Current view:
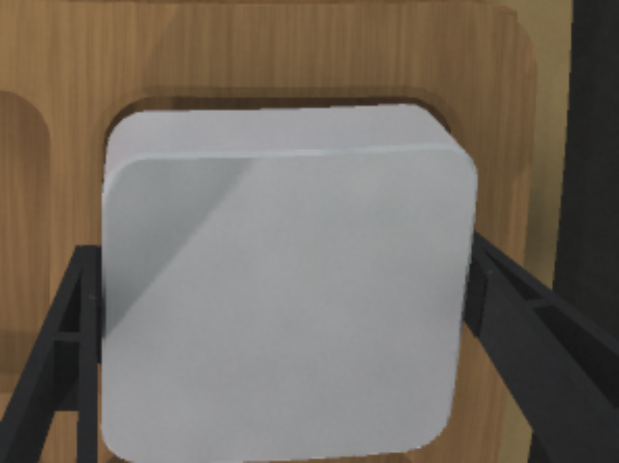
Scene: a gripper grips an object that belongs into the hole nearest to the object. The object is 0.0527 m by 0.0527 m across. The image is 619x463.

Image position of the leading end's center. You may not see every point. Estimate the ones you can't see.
[271, 260]
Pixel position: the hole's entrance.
[274, 264]
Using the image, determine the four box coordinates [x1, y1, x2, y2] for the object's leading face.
[109, 104, 438, 392]
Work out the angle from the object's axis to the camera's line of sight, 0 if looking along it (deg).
26 deg
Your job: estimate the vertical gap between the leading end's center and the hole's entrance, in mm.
5.9 mm
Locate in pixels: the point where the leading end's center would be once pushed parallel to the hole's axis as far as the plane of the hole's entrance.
[270, 247]
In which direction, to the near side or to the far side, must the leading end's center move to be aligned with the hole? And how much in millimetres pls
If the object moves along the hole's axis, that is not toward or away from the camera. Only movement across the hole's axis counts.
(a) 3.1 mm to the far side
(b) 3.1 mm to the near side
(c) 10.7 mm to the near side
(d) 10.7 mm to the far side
a
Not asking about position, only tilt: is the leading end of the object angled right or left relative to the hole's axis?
left
